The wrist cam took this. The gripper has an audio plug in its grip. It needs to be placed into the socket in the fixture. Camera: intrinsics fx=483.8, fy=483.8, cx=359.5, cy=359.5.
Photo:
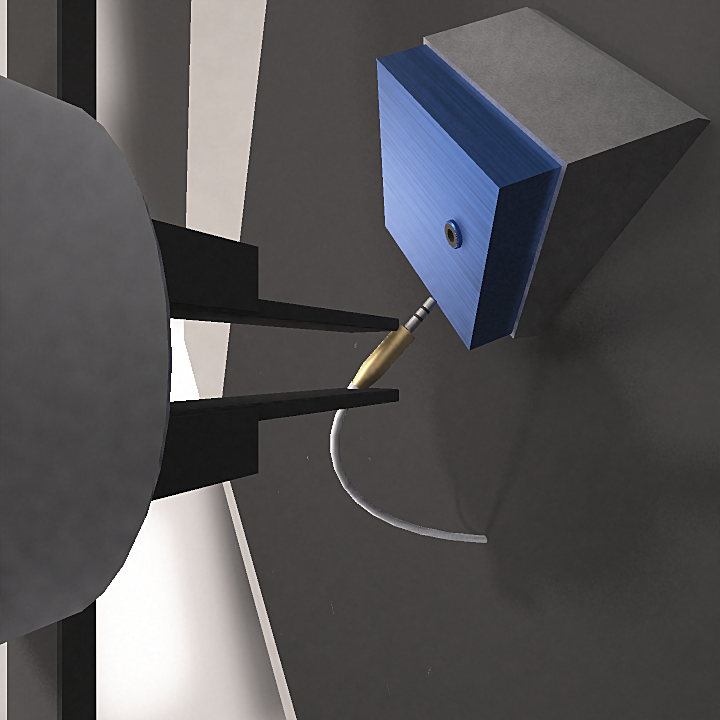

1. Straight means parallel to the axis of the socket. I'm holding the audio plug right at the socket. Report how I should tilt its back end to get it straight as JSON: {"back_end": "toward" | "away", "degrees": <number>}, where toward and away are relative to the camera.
{"back_end": "toward", "degrees": 6}
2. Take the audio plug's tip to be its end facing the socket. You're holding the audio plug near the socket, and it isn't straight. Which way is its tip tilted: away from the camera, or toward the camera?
toward
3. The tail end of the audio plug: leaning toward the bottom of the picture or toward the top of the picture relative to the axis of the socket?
down
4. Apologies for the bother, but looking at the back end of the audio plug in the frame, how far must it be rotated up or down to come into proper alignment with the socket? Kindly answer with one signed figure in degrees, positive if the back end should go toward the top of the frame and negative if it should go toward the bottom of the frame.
+28°
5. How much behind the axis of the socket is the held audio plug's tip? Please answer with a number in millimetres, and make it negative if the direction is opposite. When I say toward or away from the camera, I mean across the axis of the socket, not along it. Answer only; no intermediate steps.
14
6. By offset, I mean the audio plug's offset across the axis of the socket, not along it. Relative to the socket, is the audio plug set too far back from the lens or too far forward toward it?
Too far back from the lens, 14 mm.
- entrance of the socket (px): (450,235)
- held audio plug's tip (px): (434,299)
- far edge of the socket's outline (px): (448,236)
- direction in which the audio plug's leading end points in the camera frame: [0.66, -0.75, -0.02]
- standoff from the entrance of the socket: 7 mm
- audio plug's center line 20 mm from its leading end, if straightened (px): (380,320)
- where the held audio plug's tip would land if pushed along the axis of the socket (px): (452,292)
